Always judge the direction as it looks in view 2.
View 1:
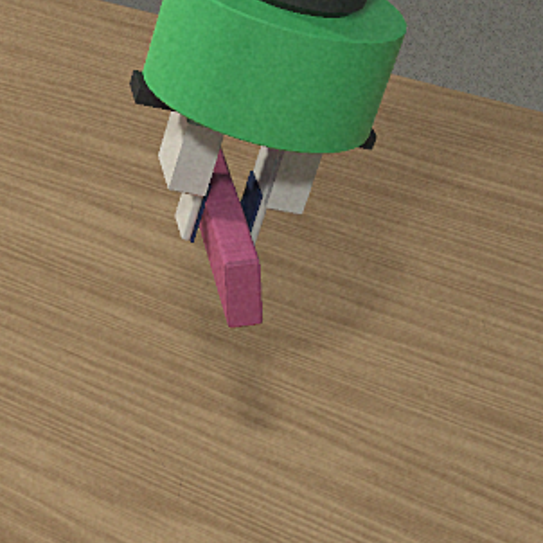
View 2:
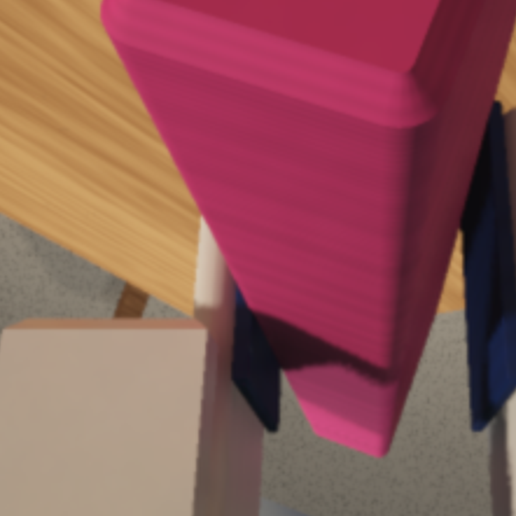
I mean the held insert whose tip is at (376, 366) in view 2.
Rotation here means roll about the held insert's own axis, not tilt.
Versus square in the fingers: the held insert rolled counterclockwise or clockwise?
clockwise
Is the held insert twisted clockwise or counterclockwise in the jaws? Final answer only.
clockwise
